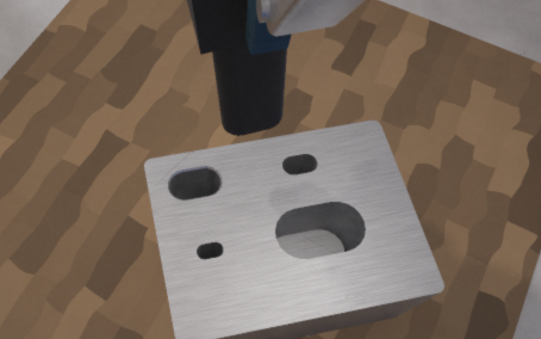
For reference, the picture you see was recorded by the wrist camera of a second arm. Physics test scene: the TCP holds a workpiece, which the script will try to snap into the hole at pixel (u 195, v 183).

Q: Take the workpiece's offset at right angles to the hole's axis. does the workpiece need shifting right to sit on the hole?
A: no

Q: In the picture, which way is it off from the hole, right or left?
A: right

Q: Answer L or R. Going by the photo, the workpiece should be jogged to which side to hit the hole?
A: L

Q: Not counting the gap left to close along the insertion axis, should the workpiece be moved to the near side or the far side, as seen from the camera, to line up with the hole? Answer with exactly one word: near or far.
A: near

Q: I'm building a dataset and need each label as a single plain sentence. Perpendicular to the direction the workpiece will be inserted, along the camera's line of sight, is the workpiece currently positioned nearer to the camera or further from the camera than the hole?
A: It is positioned further from the camera.

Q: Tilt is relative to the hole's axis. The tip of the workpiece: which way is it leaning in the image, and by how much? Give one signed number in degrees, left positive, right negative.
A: -7°
